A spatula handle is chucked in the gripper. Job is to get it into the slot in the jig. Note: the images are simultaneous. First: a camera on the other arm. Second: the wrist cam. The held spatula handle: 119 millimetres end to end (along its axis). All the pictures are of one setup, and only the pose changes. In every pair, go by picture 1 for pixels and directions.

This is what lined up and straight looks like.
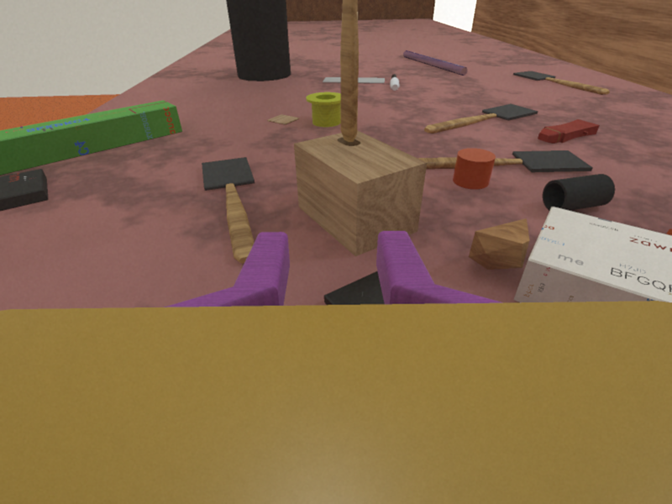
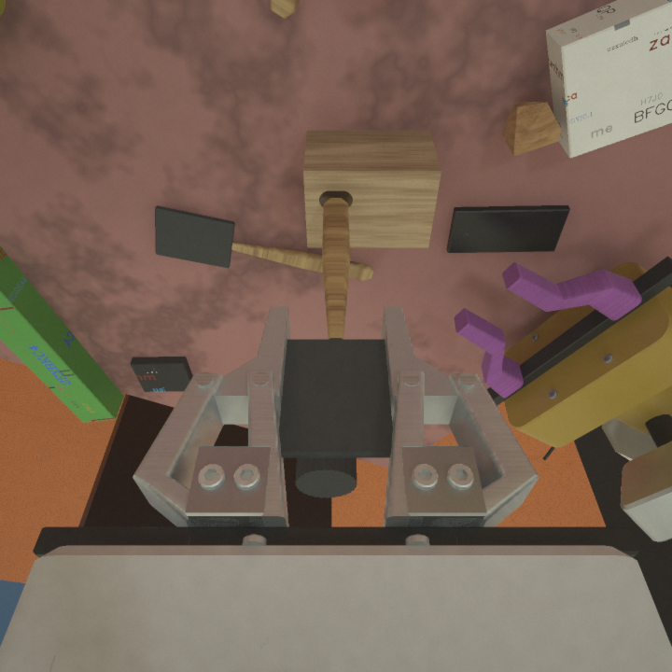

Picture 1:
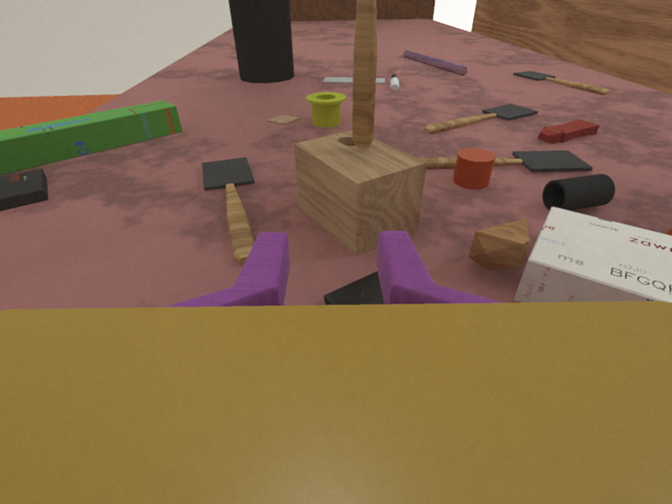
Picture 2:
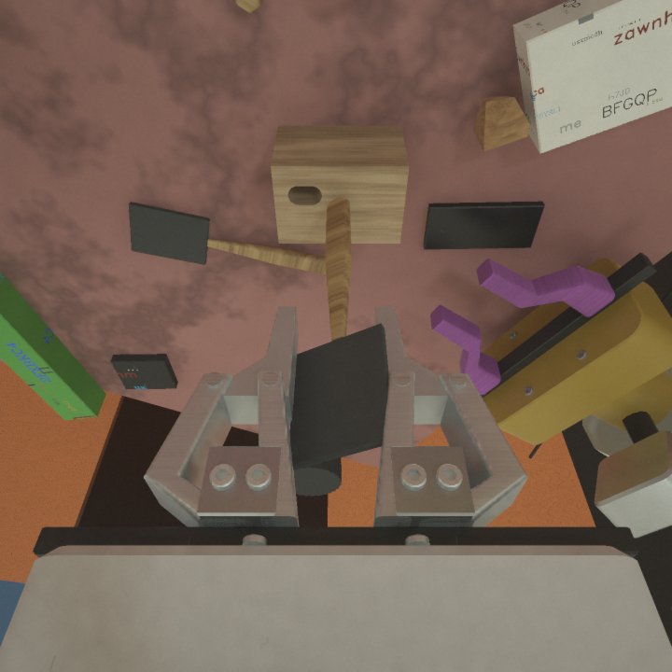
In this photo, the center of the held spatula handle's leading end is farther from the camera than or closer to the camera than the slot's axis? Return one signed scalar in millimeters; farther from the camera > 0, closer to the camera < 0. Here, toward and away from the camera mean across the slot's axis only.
-12
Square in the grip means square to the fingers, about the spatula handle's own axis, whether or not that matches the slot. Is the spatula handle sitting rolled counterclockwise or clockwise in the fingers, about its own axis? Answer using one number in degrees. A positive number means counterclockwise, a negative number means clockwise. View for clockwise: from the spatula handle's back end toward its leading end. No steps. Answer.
29
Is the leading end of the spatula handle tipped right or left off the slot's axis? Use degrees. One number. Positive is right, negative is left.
0
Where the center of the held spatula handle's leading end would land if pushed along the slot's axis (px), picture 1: (362,150)
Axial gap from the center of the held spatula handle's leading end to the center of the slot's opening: 2 mm

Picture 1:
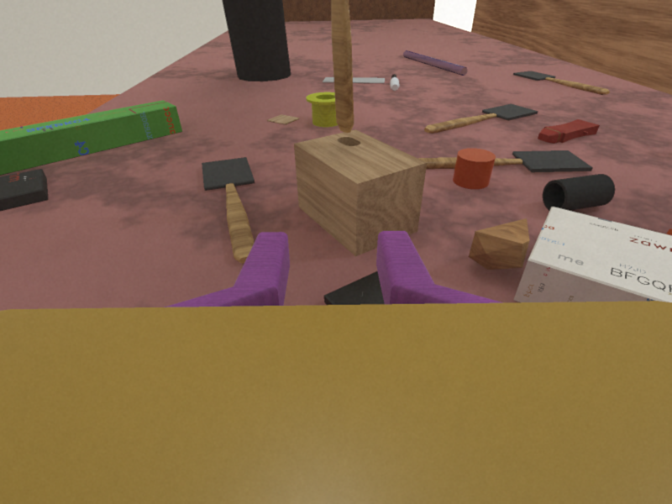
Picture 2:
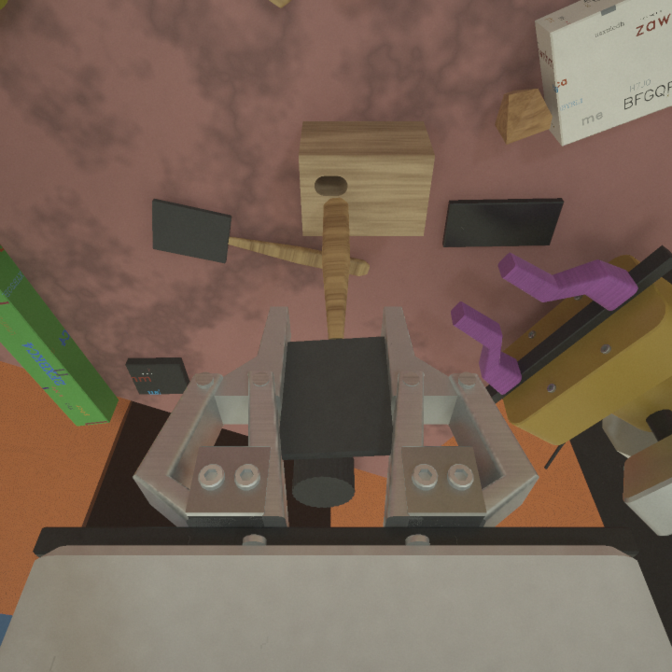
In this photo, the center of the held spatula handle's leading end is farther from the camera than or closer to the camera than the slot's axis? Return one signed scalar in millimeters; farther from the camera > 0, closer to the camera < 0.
-4
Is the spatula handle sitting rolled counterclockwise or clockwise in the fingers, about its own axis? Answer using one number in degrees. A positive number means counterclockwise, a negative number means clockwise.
5
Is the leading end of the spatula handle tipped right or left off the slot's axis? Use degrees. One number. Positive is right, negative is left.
3
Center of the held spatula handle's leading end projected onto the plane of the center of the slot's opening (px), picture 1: (345,143)
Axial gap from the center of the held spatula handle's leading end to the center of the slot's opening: 6 mm

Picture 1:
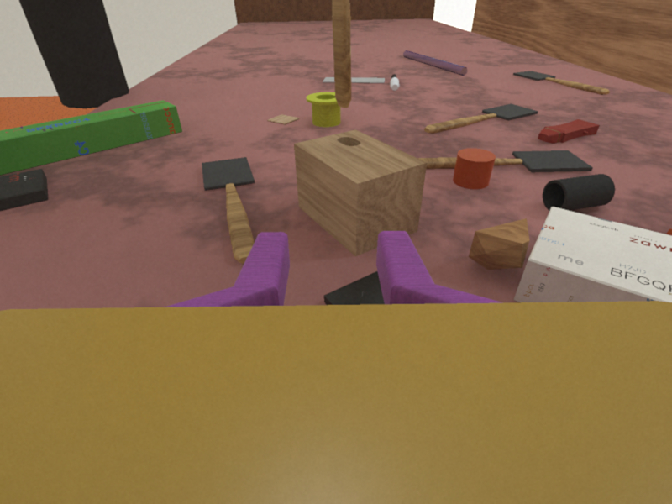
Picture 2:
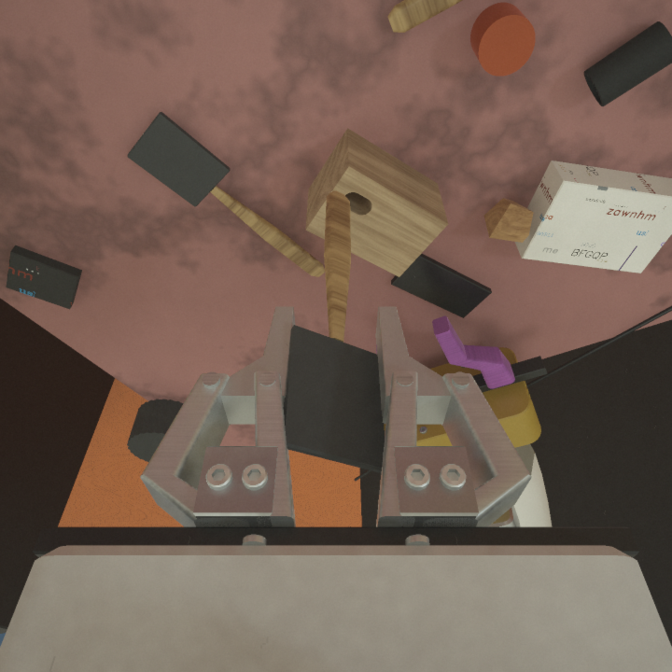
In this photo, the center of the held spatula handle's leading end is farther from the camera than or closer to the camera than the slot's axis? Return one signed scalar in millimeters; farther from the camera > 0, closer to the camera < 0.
15
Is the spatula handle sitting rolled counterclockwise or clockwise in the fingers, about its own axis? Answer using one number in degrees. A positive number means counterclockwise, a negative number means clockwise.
-28
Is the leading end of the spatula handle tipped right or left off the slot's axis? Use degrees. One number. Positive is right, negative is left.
1
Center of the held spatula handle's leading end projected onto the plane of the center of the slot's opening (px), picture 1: (343,131)
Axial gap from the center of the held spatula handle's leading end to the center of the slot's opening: 13 mm

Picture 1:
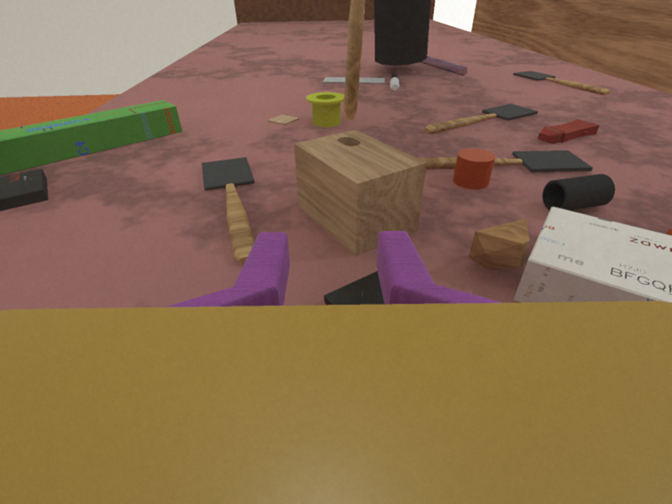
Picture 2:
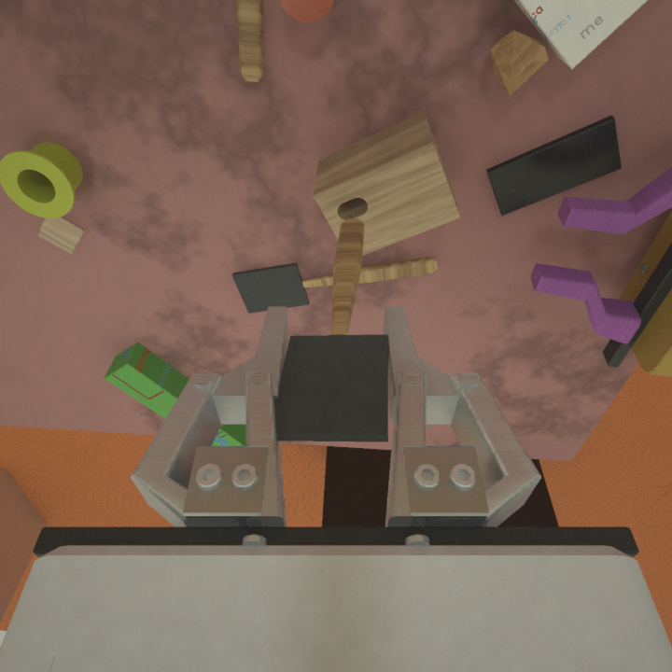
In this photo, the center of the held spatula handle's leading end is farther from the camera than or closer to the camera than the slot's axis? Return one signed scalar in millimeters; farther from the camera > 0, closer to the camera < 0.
0
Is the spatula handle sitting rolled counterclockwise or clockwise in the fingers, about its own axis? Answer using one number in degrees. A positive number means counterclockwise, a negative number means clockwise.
5
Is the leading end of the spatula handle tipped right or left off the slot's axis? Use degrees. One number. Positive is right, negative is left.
-4
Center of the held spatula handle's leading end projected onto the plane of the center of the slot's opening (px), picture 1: (349,141)
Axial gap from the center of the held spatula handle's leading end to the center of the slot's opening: 12 mm
